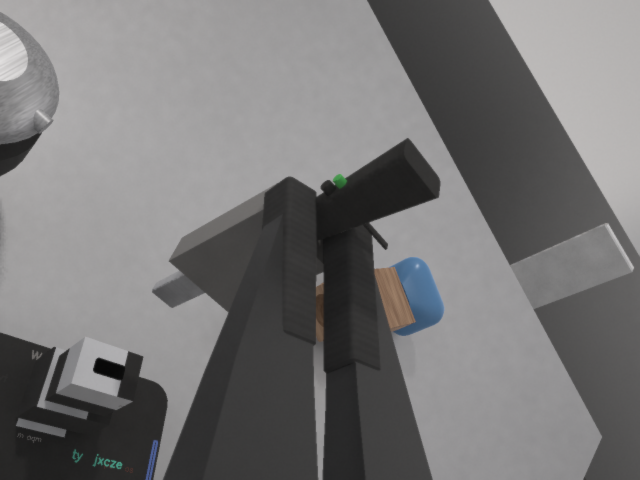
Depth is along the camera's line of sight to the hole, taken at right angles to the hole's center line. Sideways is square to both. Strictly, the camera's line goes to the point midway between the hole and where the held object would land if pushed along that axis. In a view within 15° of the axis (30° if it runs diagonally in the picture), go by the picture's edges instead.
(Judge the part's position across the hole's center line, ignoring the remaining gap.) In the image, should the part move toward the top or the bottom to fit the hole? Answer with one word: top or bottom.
bottom
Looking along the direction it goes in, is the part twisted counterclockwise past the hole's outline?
No.
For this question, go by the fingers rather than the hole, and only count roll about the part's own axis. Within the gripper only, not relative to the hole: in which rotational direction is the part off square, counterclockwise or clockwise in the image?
Clockwise
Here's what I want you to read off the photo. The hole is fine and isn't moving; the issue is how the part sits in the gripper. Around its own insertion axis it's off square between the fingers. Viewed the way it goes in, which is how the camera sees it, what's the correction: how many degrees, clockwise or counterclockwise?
17 degrees counterclockwise
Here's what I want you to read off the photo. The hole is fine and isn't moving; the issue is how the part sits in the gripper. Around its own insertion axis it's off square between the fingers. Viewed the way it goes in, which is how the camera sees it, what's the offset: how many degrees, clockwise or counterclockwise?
17 degrees clockwise
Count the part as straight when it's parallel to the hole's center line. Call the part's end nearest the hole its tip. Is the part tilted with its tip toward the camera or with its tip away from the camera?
It's tilted 3° with its tip toward the camera.
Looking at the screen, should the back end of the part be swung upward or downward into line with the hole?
upward
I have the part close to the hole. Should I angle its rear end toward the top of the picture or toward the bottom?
Top
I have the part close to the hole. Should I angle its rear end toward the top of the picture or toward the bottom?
Top
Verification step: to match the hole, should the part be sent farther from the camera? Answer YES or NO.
NO
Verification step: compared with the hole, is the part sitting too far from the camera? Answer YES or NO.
YES
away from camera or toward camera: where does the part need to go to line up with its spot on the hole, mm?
toward camera, 10.6 mm
